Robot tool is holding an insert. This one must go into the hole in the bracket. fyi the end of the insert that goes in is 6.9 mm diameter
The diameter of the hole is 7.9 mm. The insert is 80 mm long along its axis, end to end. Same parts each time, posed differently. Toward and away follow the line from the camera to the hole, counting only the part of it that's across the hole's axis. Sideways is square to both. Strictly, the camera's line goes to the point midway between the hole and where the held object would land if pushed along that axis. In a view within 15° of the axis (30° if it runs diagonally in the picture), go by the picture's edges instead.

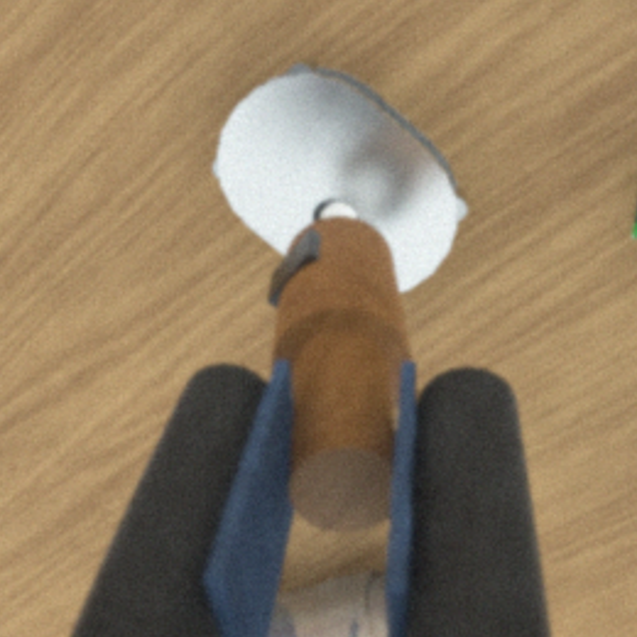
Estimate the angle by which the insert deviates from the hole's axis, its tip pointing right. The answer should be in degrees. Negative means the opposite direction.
-9
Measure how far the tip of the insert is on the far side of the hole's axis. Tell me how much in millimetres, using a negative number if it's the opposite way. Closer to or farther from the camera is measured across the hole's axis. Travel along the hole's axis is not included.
-1
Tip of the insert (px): (338, 219)
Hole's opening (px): (332, 219)
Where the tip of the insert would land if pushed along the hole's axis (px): (339, 216)

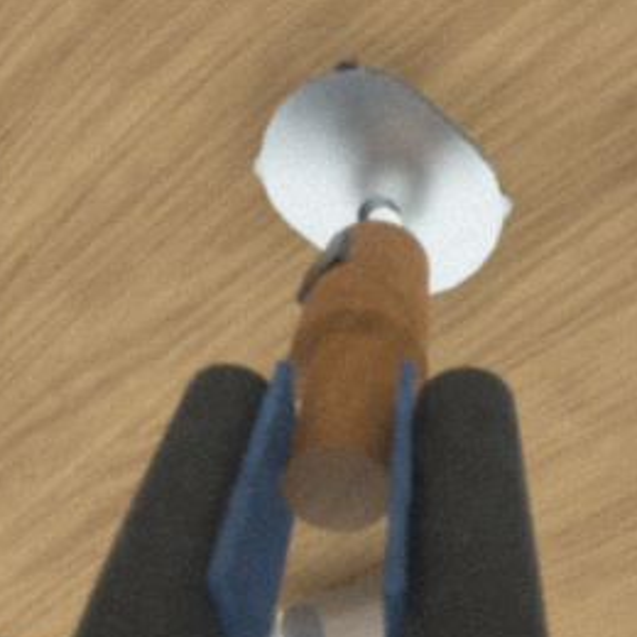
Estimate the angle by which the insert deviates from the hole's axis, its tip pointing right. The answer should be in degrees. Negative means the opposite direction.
0
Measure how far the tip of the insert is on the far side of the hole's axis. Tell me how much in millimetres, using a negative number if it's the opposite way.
1
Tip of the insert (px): (383, 224)
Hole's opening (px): (378, 217)
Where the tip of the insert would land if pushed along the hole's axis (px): (384, 221)

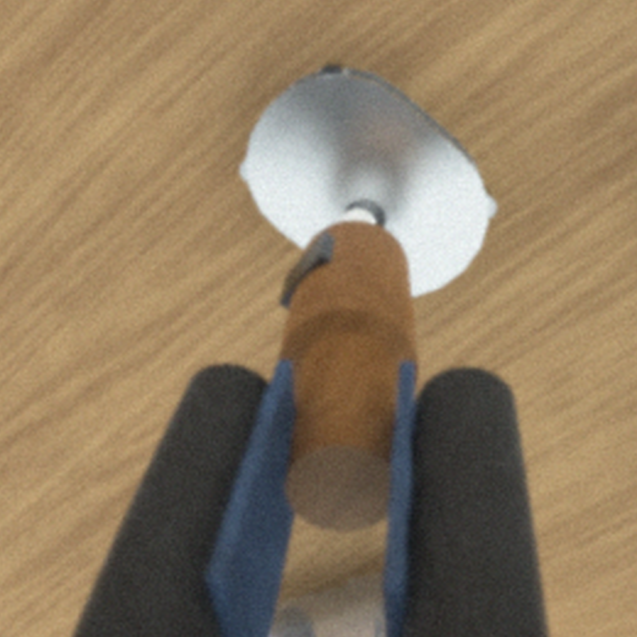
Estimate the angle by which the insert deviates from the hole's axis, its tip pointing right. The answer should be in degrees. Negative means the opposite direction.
-2
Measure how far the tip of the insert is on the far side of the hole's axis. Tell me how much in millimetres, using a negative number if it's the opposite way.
1
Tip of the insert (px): (357, 225)
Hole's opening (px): (364, 219)
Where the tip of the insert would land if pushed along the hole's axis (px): (358, 221)

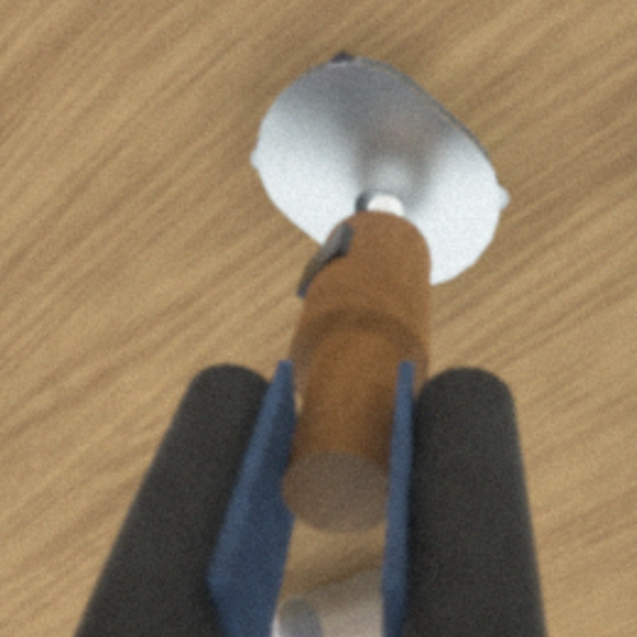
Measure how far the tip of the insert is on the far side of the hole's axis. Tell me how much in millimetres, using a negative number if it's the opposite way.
-1
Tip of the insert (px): (385, 211)
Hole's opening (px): (375, 209)
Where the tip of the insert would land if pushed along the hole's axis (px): (385, 208)

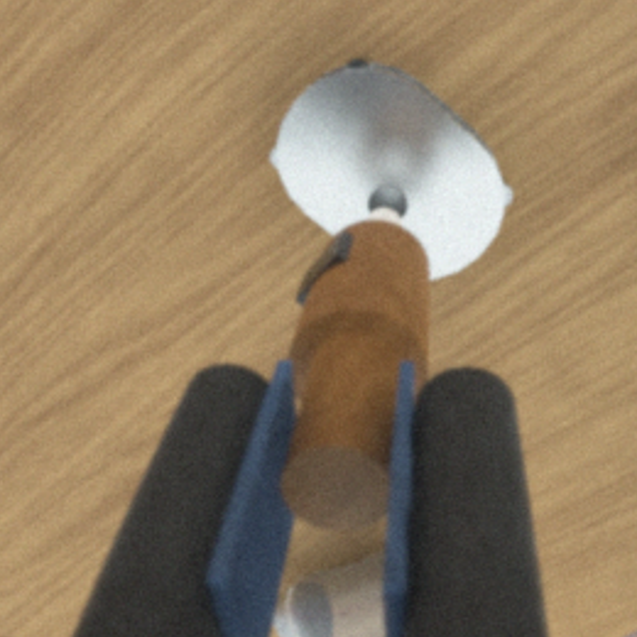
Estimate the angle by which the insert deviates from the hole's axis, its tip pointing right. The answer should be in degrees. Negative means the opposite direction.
0
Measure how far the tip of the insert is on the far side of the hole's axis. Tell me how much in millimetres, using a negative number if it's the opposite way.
0
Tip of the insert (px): (383, 224)
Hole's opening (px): (387, 205)
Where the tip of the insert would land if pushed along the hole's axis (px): (387, 205)

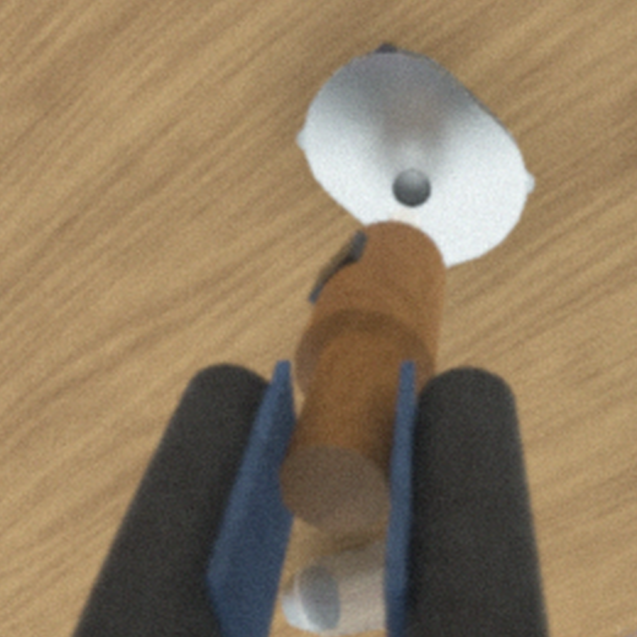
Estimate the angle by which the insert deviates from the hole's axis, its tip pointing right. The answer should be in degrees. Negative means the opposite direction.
3
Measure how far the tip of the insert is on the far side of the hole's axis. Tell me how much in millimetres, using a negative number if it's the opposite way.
3
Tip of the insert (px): (403, 225)
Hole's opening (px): (411, 189)
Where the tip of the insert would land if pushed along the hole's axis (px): (407, 200)

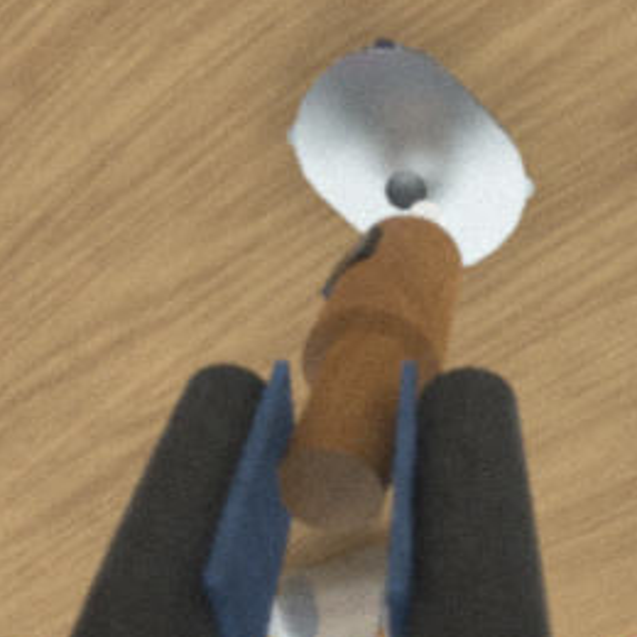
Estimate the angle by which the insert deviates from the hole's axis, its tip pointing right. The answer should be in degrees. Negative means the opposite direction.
6
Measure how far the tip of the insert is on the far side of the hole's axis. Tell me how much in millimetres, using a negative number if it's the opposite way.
2
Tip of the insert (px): (425, 217)
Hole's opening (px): (405, 191)
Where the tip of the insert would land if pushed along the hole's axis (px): (426, 202)

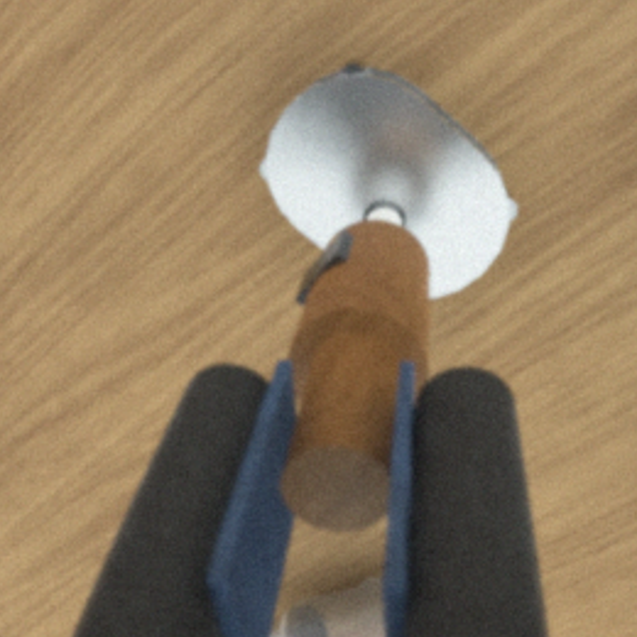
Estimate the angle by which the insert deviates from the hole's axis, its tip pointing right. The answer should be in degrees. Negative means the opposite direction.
0
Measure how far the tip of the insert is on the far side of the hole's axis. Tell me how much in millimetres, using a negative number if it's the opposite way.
0
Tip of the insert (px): (383, 224)
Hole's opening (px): (384, 220)
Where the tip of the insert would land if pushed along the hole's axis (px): (384, 222)
